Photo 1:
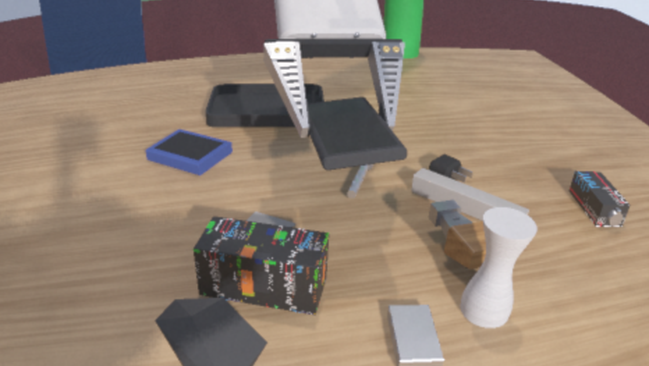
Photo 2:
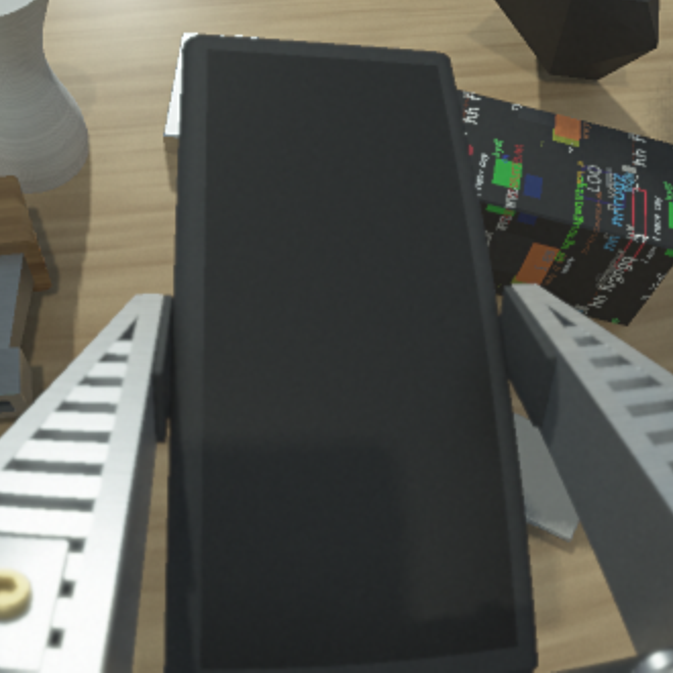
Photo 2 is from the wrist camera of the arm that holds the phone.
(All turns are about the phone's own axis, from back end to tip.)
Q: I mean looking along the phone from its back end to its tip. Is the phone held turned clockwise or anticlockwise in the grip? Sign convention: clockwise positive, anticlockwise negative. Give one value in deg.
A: 7
